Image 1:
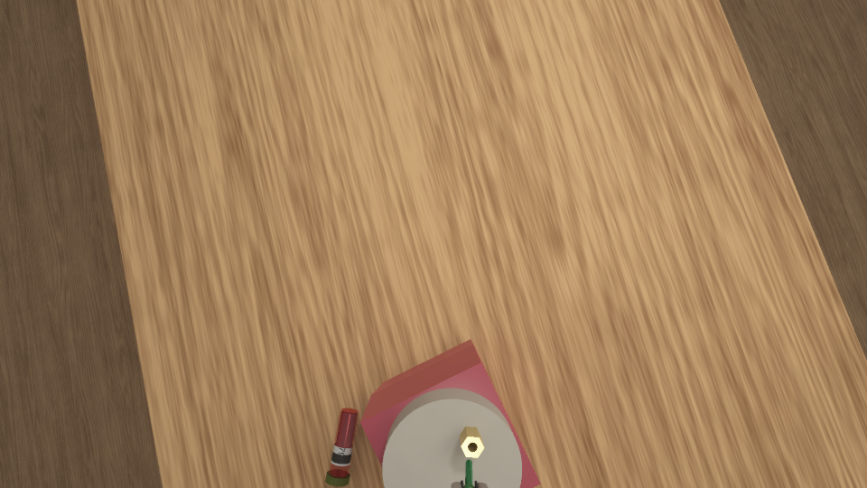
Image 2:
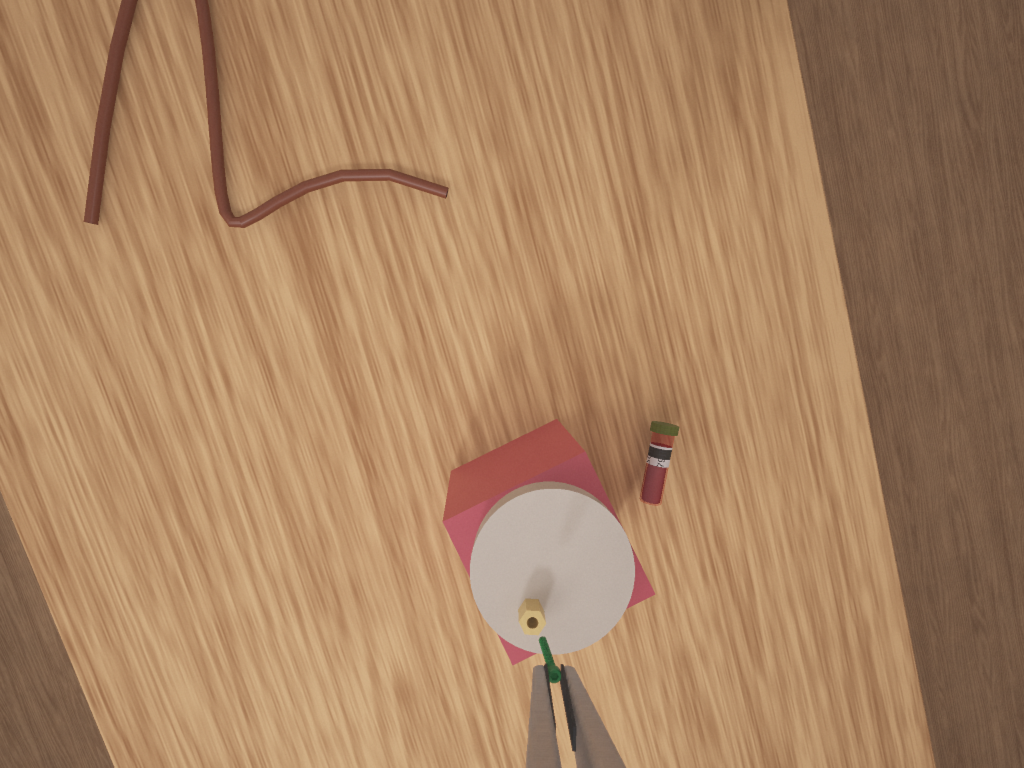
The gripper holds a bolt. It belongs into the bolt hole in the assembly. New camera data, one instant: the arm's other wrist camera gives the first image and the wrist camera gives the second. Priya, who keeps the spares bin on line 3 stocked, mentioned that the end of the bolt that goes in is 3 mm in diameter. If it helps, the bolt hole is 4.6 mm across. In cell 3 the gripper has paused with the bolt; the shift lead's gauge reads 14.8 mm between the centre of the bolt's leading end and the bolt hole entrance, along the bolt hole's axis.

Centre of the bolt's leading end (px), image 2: (542,640)
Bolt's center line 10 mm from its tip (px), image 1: (469,473)
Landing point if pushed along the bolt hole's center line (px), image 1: (466,447)
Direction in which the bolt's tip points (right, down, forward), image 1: [0.08, 0.02, 1.00]

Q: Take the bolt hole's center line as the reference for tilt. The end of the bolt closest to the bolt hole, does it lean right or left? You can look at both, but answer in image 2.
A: It leans left.

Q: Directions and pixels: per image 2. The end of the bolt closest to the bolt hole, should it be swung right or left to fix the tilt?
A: It should be swung right.
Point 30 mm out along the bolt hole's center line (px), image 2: (536,661)
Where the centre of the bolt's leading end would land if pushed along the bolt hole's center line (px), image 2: (540,622)

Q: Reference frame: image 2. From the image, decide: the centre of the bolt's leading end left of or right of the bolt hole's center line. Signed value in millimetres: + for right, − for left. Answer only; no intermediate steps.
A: 3

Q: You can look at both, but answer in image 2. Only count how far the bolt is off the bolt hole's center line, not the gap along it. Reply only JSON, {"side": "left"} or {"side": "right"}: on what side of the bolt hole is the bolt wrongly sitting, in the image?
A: {"side": "right"}
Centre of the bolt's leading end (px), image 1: (469,462)
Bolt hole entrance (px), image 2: (532,622)
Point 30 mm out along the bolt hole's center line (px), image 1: (479,480)
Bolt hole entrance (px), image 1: (472,447)
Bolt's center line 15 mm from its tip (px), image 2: (549,660)

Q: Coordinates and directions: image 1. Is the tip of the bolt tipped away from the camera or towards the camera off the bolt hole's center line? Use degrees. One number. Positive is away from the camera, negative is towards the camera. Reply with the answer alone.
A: 1
